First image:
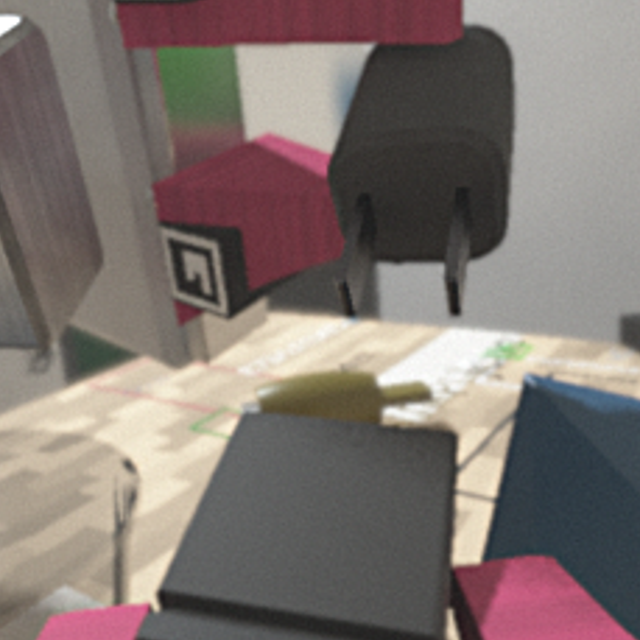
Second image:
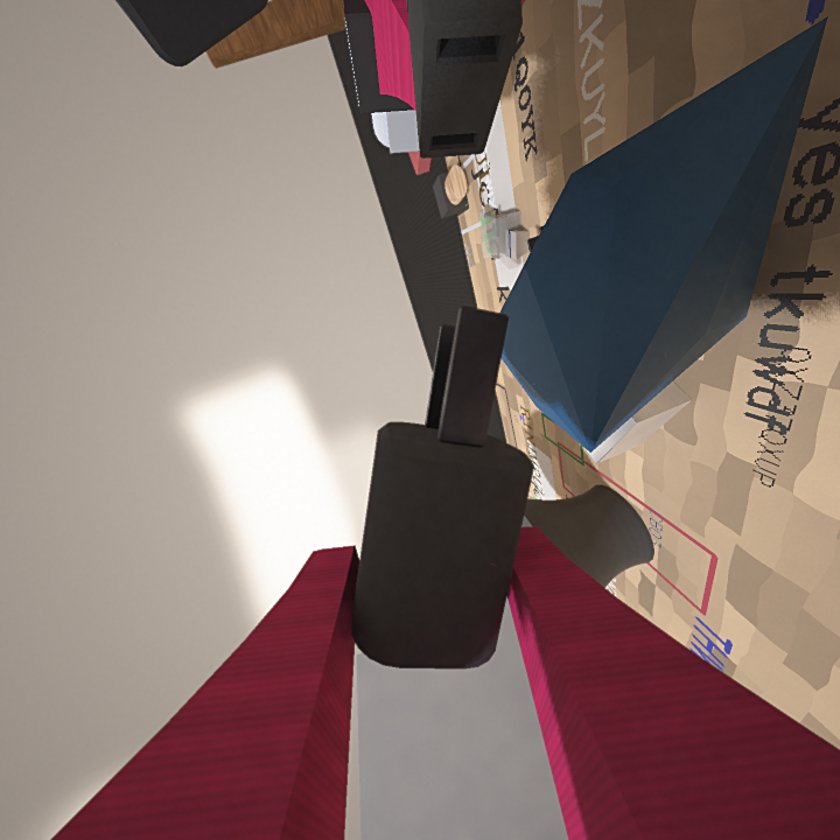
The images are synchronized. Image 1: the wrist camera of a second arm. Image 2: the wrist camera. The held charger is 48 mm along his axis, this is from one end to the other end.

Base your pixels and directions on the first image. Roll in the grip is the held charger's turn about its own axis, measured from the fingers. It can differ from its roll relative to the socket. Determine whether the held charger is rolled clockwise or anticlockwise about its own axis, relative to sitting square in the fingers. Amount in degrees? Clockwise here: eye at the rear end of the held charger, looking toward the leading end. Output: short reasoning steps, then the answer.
Across its leading end, its midline runs from [338, 300] to [459, 299]
Square in the fingers, that would run from [337, 296] to [459, 303]
So it's rolled about 5° clockwise
Answer: Clockwise, 5 degrees
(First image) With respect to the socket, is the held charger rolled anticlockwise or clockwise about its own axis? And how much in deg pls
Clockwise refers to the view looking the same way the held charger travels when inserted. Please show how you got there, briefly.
Across its leading end, its midline runs from [338, 300] to [459, 299]
Matched to the socket, that would run from [337, 296] to [459, 303]
So it's rolled about 6° clockwise
Answer: Clockwise, 6 degrees
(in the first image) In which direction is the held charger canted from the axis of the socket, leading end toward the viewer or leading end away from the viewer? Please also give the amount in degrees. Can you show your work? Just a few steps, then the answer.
Leading end at [396, 300]
30 mm back along its center line: [426, 155]
If it were straight, that would be at [421, 201]
The difference has a component of 47.8 px toward the viewer
At about 6.48 px/mm, that's 47.8 / 6.48 = 7.4 mm
Its rear end leans asin(7.4 / 30) = 14° that way, so its leading end points away from the viewer
Answer: Away, 14 degrees
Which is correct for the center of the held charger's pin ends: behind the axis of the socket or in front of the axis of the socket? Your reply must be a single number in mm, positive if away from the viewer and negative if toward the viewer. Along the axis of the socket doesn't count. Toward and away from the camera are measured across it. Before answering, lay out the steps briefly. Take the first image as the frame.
The first image: leading end at [396, 300], socket at [347, 468]
The second image: leading end at [470, 320], socket at [460, 103]
Let g be the gap along the axis, d the offset away from the first image's camera, and s the offset to the right in the first image
s ≈ 0.6 mm
In the first image it looks 20.3 mm out along the axis: 0.7 g - 0.72 d + 0.01 s = 20.3
In the second image it looks -0.9 mm across the axis (right is positive): 1.0 d = -0.9
Solving: g = 28.1 mm, d = -0.9 mm
Answer: -0.9
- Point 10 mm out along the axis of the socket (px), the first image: [365, 398]
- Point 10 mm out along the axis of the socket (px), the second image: [466, 183]
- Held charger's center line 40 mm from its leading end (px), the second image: [427, 567]
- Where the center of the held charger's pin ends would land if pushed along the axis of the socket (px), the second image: [454, 109]
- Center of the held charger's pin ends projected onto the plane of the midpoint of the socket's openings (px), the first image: [356, 463]
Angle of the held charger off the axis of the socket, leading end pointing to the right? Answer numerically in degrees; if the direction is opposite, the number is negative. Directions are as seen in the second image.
+14
